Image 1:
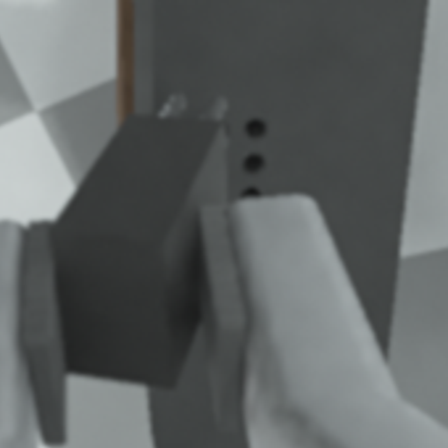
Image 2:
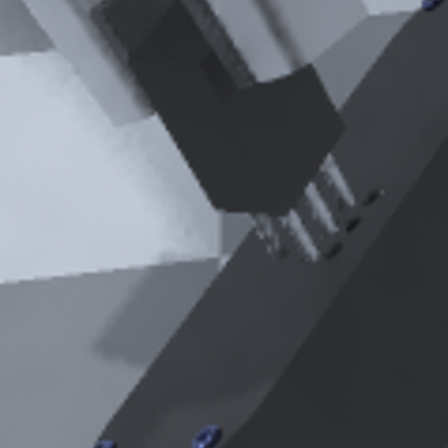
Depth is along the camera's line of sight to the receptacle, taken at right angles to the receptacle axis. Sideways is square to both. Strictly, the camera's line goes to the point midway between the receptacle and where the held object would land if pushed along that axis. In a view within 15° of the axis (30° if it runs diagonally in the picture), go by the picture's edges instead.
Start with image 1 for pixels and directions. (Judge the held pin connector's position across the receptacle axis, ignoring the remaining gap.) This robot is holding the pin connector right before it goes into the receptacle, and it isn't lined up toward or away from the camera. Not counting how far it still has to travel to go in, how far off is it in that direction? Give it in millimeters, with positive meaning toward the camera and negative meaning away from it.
+7.9 mm

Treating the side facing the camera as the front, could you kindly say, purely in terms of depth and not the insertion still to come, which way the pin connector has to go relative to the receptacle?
Toward the back

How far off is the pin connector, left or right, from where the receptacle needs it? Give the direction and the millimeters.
3.2 mm left

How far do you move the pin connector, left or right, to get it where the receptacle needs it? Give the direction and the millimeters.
3.2 mm right

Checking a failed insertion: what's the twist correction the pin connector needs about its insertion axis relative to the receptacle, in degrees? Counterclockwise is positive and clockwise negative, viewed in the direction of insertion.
-4°

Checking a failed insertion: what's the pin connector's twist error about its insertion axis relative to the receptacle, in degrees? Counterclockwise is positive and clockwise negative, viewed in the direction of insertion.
4°

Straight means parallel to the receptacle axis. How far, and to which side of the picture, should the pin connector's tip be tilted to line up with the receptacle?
19° to the left

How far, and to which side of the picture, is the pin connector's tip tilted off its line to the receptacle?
19° to the right

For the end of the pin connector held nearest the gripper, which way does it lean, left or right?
left
